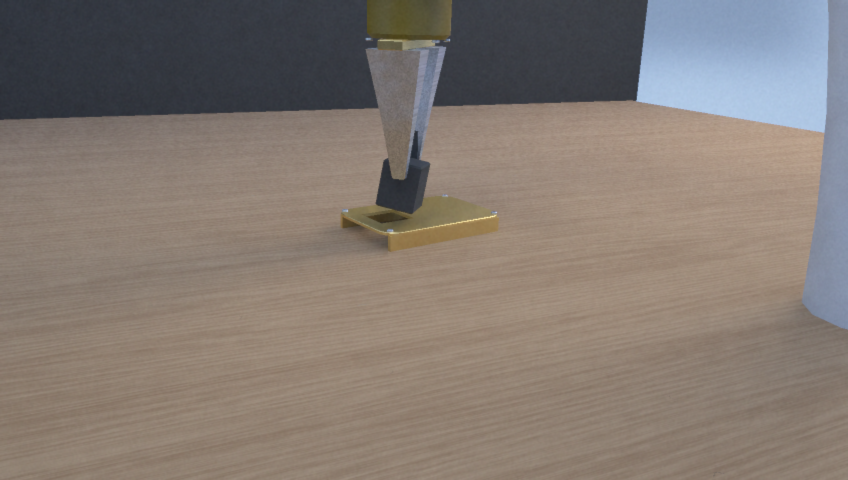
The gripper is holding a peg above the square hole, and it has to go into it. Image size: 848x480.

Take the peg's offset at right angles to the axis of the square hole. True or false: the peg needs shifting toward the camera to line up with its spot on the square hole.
False
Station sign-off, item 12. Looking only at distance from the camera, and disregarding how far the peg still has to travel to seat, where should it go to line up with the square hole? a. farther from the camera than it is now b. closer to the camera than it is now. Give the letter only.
a
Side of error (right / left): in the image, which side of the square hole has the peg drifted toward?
Right
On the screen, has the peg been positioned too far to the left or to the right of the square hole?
It has been positioned too far to the right.
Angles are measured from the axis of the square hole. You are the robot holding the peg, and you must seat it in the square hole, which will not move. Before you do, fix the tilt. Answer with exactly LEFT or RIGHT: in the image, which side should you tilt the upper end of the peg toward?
LEFT
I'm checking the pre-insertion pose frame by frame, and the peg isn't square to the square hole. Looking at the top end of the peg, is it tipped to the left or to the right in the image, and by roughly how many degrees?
To the right, about 10°
